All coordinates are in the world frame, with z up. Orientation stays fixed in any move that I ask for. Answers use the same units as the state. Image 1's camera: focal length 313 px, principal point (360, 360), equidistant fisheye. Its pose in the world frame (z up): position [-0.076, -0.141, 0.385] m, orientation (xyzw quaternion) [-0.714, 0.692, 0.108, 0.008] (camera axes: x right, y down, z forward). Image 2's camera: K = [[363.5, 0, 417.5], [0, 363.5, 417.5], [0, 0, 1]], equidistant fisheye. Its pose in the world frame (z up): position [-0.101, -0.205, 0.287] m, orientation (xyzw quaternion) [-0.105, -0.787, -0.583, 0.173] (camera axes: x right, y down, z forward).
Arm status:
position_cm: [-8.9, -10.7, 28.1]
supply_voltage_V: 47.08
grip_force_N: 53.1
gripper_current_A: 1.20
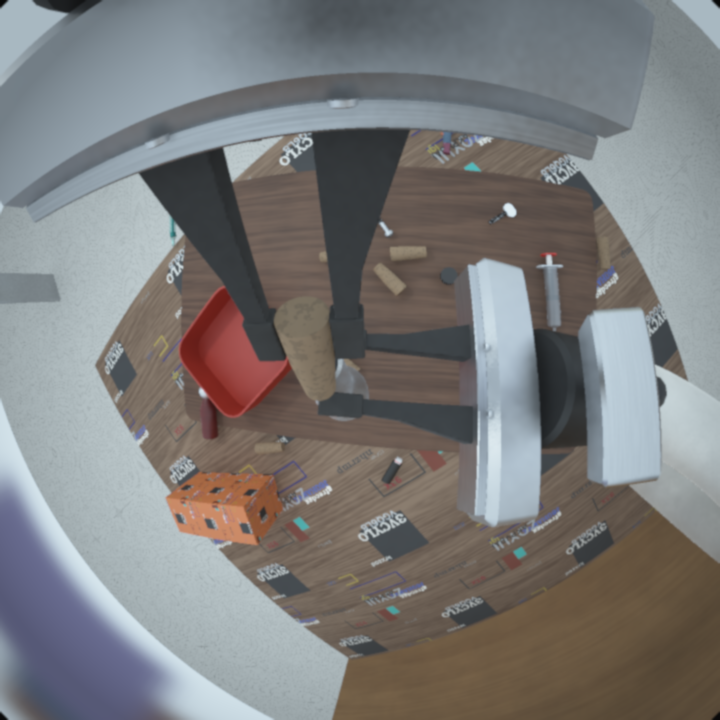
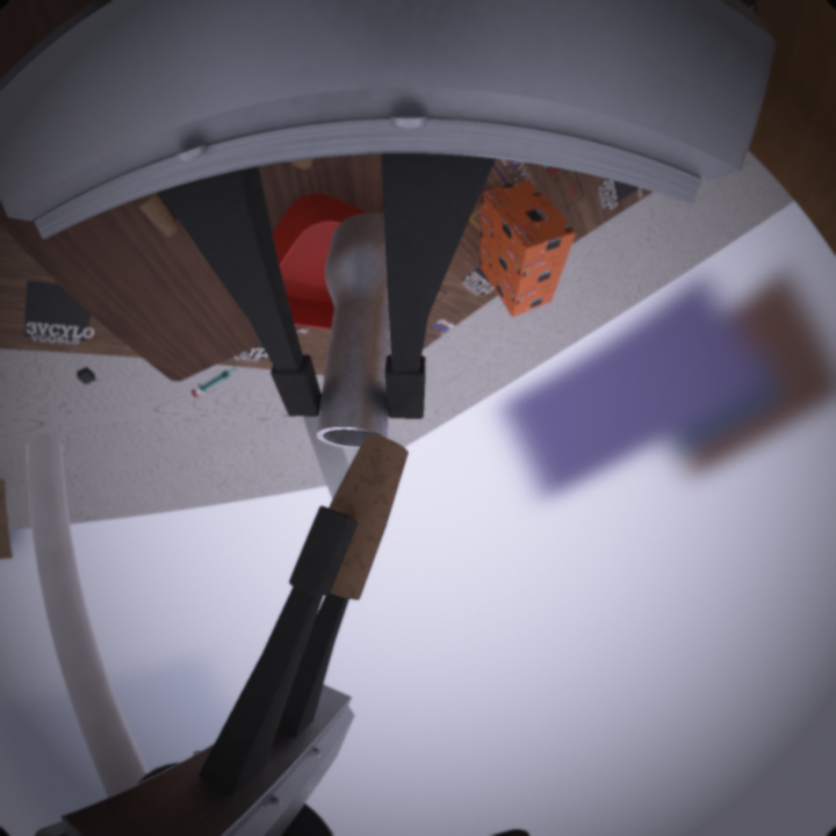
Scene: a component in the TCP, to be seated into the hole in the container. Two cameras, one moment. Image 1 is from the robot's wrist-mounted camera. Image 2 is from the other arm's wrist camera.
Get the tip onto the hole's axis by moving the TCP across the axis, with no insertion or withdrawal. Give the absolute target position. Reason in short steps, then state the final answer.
Now at [-8.9, -10.7, 28.1]
Move by [1.0, 0.3, -0.4]
x: -8.9 + 1.0 = -7.9
y: -10.7 + 0.3 = -10.4
z: 28.1 - 0.4 = 27.7
Final answer: [-7.9, -10.4, 27.7]

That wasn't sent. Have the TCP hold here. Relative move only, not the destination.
[0.0, 0.0, 0.0]
